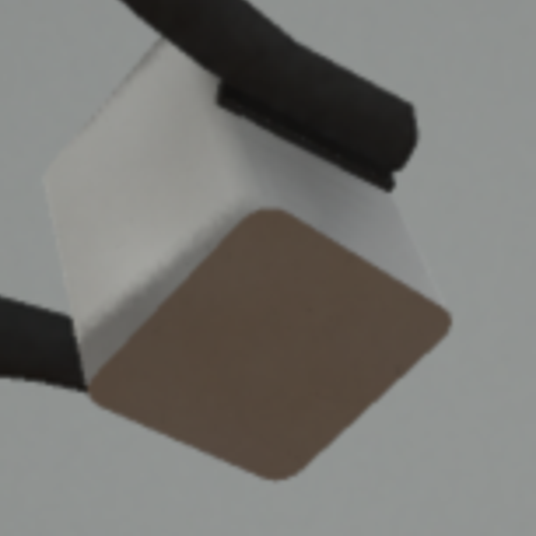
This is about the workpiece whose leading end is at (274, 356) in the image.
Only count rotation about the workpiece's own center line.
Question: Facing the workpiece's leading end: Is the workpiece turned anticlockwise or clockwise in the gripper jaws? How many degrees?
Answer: clockwise, 13.8 degrees
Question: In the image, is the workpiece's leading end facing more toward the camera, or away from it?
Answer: toward
